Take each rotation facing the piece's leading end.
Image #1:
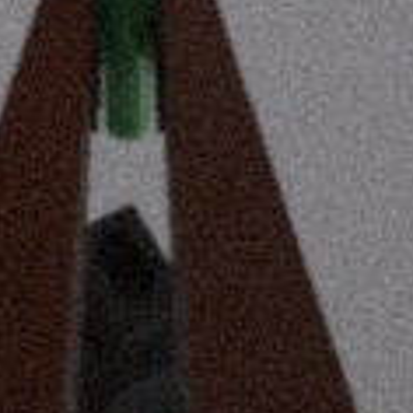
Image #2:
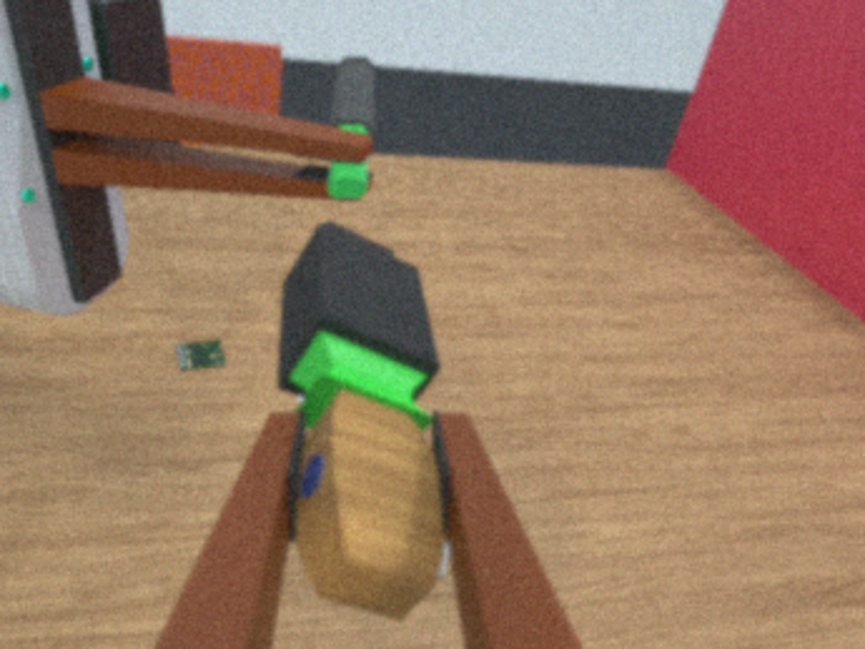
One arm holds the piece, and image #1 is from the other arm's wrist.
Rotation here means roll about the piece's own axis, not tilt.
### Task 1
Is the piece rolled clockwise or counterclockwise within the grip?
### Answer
counterclockwise

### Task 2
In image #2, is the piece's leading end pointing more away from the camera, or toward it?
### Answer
away
